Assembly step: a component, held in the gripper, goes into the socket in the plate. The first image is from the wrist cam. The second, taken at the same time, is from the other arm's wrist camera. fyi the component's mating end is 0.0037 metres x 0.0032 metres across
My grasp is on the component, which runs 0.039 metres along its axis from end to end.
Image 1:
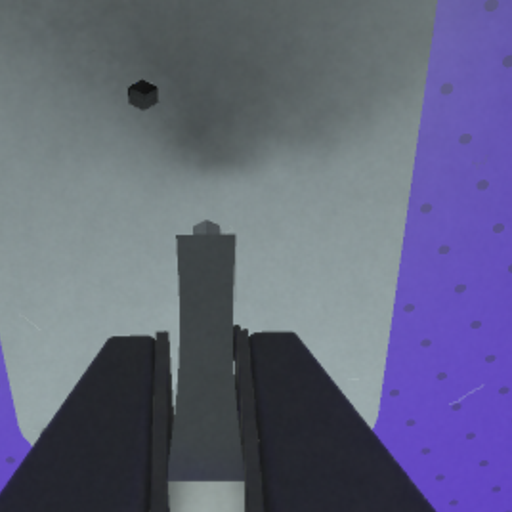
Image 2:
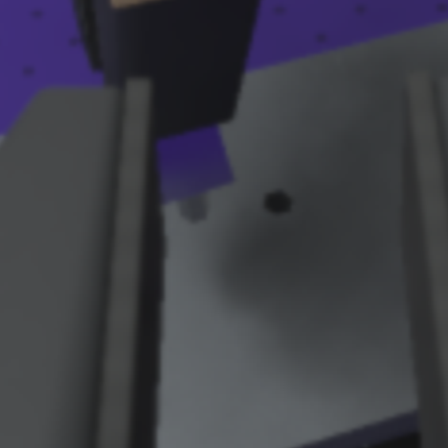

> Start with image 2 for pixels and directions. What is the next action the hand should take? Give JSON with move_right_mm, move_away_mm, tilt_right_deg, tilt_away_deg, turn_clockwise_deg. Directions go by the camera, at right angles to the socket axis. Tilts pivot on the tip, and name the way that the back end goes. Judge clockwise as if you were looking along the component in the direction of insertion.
{"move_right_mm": 10.1, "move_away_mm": 10.4, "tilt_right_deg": 5, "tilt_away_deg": 0, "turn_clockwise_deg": 0}

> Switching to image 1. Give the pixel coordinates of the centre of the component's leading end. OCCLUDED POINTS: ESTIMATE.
[206, 231]

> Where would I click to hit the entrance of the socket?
[143, 95]

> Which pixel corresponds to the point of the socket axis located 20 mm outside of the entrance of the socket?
[136, 183]

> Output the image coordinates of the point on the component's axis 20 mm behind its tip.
[206, 353]

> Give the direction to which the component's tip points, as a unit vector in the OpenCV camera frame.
[0.00, -0.67, 0.74]

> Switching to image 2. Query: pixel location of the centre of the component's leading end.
[195, 211]

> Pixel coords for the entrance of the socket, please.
[278, 202]

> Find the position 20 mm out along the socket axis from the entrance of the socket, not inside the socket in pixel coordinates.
[275, 87]

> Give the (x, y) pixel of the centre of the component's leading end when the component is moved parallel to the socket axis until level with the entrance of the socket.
[199, 272]

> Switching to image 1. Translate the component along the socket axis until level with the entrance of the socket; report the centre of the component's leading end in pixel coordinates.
[204, 183]

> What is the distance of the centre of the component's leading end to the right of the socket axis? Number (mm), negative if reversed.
+7.8
